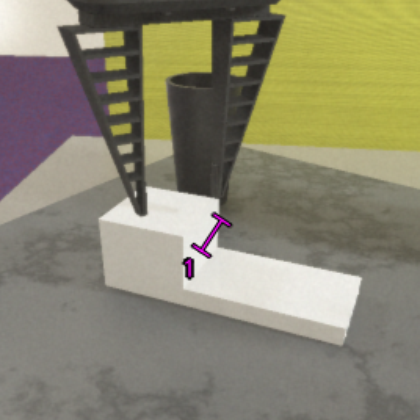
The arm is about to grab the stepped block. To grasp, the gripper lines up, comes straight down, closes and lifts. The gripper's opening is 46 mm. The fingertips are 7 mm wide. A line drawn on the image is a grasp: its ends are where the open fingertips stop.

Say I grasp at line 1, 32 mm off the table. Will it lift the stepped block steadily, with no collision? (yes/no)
no
